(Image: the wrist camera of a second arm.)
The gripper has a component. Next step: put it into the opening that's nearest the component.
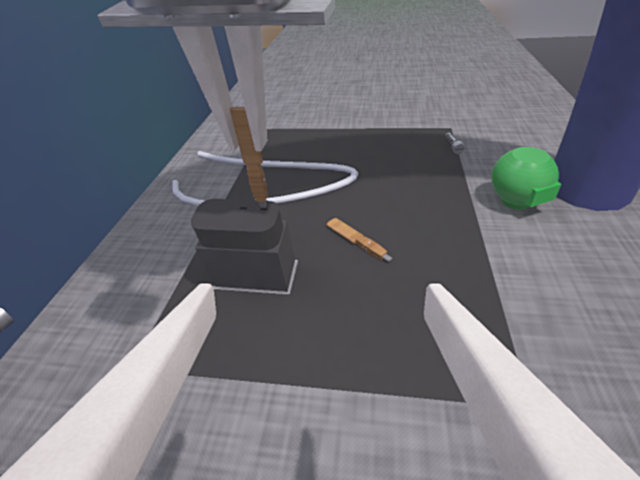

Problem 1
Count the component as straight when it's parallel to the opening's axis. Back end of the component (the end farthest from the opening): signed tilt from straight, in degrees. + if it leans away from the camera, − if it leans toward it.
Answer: 2°
